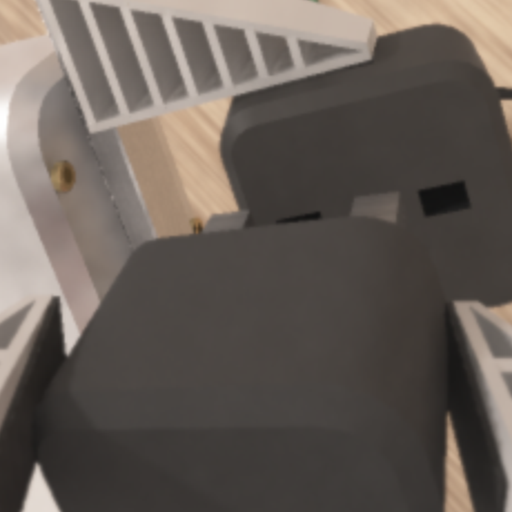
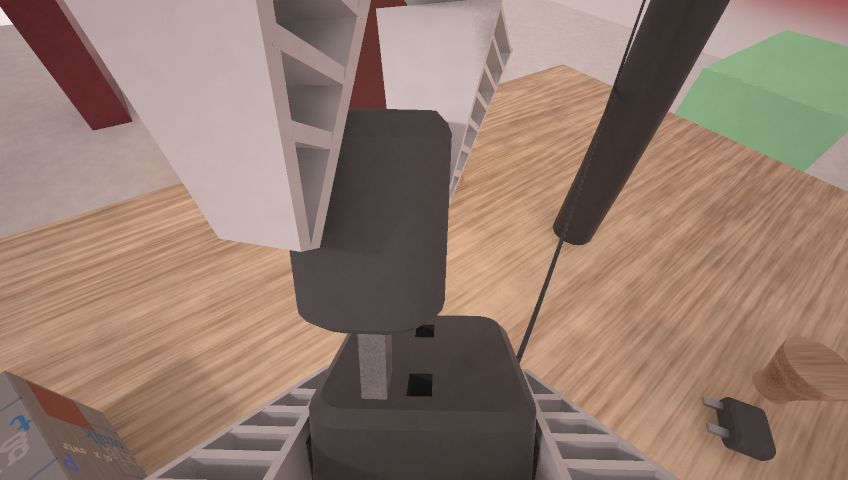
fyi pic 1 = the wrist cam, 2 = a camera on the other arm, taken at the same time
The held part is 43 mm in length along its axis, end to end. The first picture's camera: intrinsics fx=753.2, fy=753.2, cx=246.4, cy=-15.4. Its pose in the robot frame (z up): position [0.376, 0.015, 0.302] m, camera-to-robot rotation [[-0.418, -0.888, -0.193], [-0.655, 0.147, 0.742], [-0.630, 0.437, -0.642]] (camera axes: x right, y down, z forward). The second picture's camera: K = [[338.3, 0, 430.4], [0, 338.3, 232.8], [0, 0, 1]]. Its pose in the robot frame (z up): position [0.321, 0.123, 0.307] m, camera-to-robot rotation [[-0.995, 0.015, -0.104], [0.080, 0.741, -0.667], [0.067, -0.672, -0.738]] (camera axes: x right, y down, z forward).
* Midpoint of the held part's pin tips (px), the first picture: (305, 213)
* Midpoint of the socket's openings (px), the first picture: (371, 214)
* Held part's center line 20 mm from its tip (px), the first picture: (273, 314)
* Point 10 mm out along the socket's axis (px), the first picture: (375, 254)
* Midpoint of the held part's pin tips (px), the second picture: (387, 343)
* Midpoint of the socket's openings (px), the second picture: (422, 353)
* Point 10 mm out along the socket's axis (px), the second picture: (422, 312)
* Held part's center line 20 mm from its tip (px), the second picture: (384, 250)
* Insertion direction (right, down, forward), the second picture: [-0.01, 0.98, 0.19]
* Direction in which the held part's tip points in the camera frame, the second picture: [-0.02, 0.94, 0.35]
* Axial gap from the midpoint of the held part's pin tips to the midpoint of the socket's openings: 7.0 mm
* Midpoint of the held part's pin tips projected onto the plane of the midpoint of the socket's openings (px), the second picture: (388, 375)
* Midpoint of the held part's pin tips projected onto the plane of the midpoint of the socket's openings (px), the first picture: (307, 187)
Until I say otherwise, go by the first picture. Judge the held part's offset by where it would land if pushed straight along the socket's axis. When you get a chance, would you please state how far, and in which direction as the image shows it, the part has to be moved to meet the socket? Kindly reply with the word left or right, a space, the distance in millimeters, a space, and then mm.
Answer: right 9.6 mm
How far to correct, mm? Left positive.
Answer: -9.6 mm
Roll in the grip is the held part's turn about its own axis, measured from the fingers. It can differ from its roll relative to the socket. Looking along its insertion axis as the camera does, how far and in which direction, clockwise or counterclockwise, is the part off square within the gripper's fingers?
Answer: It's 17° counterclockwise off square in the fingers.
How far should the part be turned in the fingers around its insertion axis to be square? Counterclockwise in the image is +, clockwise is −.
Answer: -17°
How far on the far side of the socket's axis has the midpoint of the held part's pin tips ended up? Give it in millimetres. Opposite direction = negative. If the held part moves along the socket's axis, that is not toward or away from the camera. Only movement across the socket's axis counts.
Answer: -4.3
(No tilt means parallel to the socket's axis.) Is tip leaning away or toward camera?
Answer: toward
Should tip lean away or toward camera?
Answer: away
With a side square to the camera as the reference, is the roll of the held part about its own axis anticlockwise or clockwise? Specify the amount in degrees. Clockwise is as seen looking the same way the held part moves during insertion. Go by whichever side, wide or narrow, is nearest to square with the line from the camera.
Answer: 32 degrees anticlockwise
